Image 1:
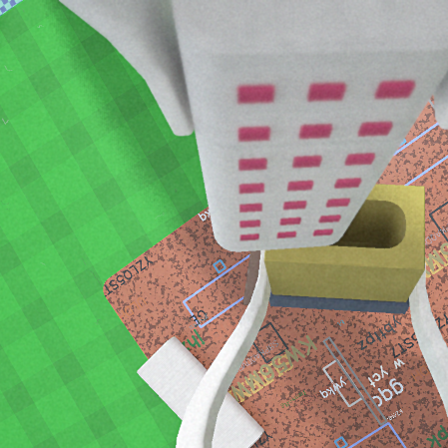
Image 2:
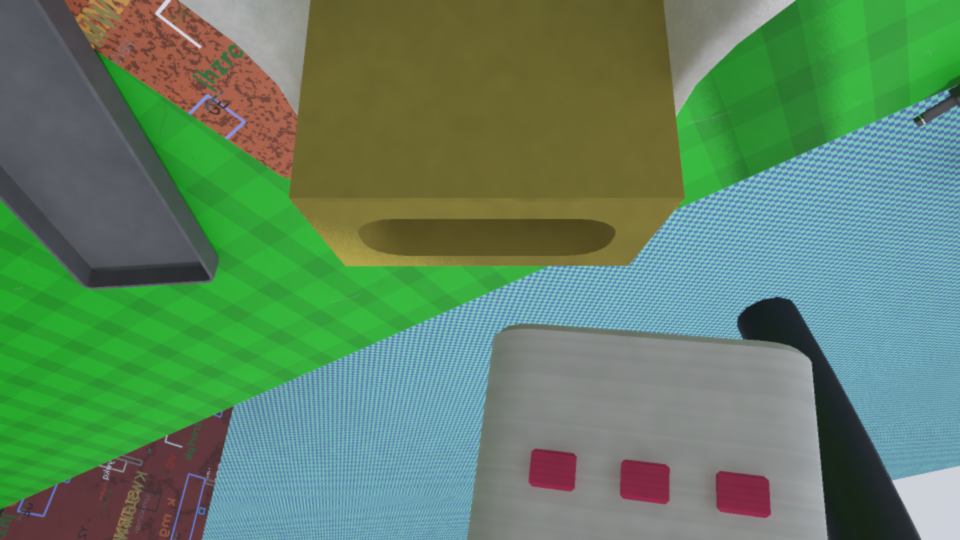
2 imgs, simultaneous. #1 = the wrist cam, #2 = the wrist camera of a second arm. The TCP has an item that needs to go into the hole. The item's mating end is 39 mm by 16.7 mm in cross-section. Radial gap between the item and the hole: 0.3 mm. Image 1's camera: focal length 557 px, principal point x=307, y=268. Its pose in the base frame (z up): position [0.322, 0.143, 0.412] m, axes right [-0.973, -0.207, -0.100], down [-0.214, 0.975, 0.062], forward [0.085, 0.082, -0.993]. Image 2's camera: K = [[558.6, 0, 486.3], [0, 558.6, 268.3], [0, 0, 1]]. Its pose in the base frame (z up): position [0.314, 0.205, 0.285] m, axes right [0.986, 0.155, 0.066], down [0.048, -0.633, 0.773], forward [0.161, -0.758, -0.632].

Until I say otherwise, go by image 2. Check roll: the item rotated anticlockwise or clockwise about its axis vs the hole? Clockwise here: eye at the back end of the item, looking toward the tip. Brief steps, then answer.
Across its tip, its midline runs from x=503, y=336 to x=793, y=360
Matched to the hole, that would run from x=502, y=330 to x=783, y=366
So it's rolled about 10° anticlockwise
Answer: Anticlockwise
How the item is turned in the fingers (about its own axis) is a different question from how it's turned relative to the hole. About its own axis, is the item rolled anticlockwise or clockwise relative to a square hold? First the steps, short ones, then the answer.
Across its tip, its midline runs from x=503, y=336 to x=793, y=360
Square in the fingers, that would run from x=502, y=333 to x=788, y=363
So it's rolled about 5° anticlockwise
Answer: Anticlockwise
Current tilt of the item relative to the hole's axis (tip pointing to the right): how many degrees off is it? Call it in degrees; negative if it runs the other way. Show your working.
Tip at x=641, y=348
20 mm back along its center line: x=637, y=512
If it were straight, that would be at x=654, y=512
The difference has a component of 19.9 px to the left
At about 8.55 px/mm, that's 19.9 / 8.55 = 2.3 mm
Its back end leans asin(2.3 / 20) = 7° that way, so its tip points to the right
Answer: 7
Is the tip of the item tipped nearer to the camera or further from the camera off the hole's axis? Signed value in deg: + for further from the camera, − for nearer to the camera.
7
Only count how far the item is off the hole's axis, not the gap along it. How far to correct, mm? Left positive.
21.4 mm
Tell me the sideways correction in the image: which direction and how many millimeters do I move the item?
Left, 21.4 mm
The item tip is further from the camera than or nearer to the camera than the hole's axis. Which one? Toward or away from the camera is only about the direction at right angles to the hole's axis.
Nearer
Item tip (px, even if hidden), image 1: x=279, y=222
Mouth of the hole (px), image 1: x=346, y=222
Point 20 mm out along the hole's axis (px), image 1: x=349, y=195
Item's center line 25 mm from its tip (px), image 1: x=285, y=193
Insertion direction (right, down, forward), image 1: [0.01, 0.32, 0.95]
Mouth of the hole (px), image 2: x=486, y=239
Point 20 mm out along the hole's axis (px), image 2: x=486, y=367
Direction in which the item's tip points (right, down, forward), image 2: [0.13, -0.92, 0.38]
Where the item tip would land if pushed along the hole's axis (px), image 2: x=630, y=216
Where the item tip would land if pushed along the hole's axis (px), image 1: x=282, y=245
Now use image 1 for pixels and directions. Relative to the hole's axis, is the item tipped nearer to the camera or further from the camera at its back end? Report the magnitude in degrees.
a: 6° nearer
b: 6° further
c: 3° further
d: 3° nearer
a
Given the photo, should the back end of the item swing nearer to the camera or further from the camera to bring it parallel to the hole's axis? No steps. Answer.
Further
